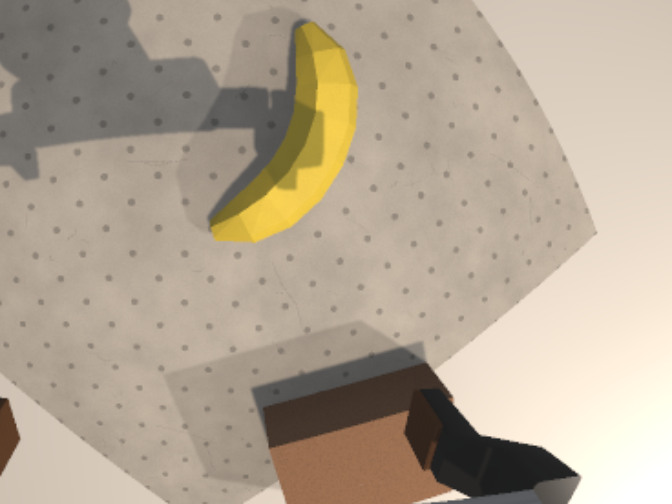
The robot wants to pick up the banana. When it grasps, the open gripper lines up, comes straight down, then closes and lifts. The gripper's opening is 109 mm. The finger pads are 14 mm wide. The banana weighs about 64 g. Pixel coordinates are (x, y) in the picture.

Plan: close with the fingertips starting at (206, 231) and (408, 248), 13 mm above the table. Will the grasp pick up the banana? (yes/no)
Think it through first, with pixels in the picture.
Way in: clear.
The fingers overlap it by 12 mm from their tips.
They meet a corner or a slope.
That's too steep for friction to hold.
Answer: no
